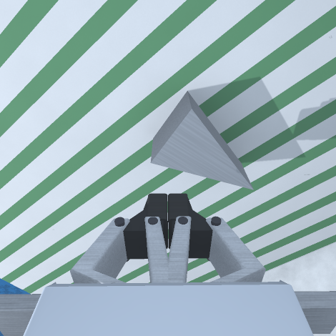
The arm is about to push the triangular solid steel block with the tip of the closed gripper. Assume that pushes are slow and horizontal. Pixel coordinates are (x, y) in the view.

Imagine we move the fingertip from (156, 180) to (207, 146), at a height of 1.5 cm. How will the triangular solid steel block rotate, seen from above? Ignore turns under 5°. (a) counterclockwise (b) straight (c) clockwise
a
